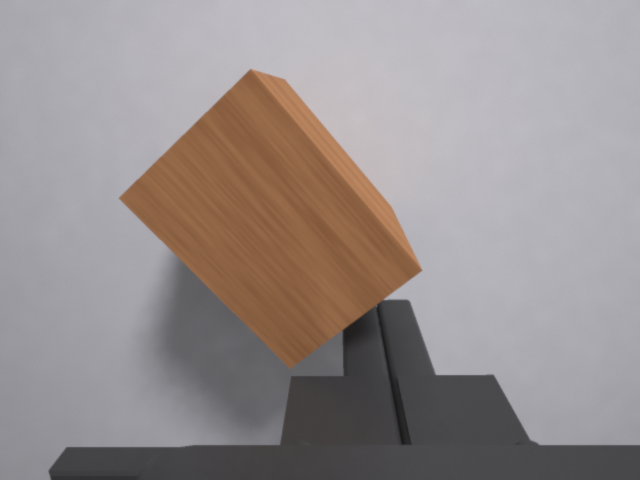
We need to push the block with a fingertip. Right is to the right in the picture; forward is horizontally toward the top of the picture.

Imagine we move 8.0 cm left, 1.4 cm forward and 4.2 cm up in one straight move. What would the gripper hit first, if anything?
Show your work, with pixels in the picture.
Path of the gripper's tip: [375, 327] to [6, 363]
Height above the table: 1.5 cm to 5.8 cm
After 0.6 cm, a finger hits the block at [290, 368].
Answer: The block

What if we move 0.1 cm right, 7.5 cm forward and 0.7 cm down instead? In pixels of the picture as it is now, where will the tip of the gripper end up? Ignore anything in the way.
[387, 62]
